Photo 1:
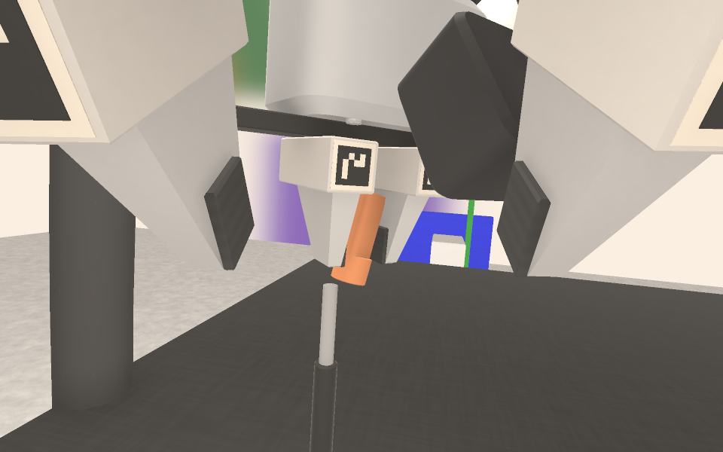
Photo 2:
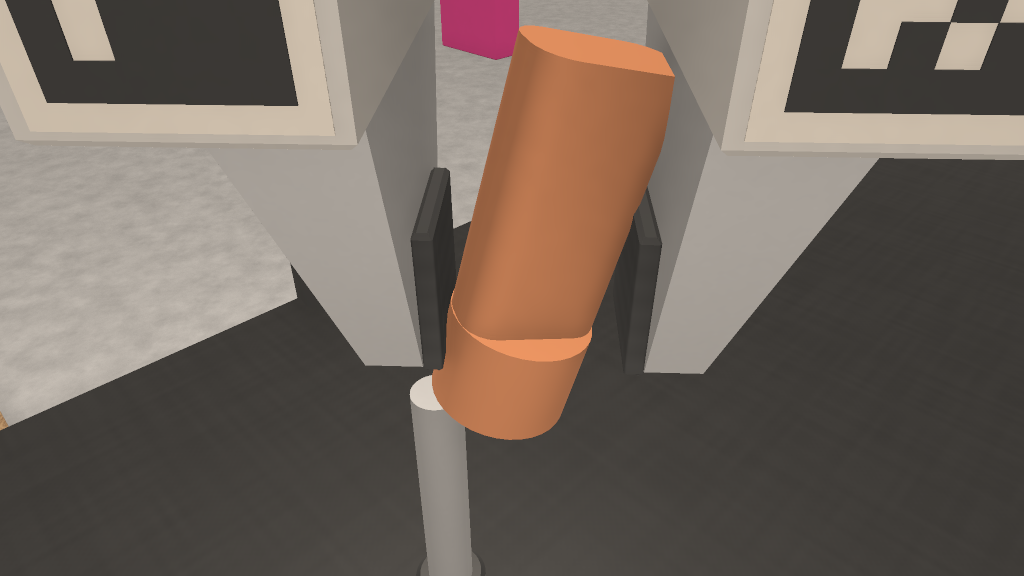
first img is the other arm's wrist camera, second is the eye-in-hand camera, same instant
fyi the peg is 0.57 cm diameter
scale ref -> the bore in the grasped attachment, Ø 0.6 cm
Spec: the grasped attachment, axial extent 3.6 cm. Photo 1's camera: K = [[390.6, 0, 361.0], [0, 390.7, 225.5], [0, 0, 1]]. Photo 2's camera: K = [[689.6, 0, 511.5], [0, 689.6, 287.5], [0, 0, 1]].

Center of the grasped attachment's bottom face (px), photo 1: [347, 280]
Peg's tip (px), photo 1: [330, 285]
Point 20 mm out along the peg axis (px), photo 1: [333, 234]
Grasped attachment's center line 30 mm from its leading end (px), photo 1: [368, 207]
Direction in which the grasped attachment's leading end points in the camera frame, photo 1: [-0.27, 0.96, -0.01]
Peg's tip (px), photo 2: [436, 391]
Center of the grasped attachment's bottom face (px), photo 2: [497, 390]
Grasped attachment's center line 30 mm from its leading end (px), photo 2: [584, 119]
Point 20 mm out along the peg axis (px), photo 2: [423, 226]
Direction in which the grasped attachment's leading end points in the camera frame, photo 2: [-0.24, 0.81, 0.54]
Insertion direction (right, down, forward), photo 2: [0.00, 0.84, 0.55]
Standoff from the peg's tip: 1.8 mm
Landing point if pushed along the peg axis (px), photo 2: [497, 403]
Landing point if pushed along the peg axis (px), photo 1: [347, 284]
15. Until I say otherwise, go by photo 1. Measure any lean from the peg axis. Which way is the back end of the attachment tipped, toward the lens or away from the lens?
Away from the lens
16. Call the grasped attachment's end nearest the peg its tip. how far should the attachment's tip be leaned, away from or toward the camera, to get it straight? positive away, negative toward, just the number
+7°
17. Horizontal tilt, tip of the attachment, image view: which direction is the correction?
Right
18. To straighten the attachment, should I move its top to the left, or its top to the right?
Top to the left
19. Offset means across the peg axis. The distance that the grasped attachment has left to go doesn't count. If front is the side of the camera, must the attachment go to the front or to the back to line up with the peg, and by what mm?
To the front, 1.8 mm.
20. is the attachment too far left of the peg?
no
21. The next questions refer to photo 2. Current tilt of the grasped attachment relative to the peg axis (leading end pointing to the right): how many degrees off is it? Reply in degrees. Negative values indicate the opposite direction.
-14
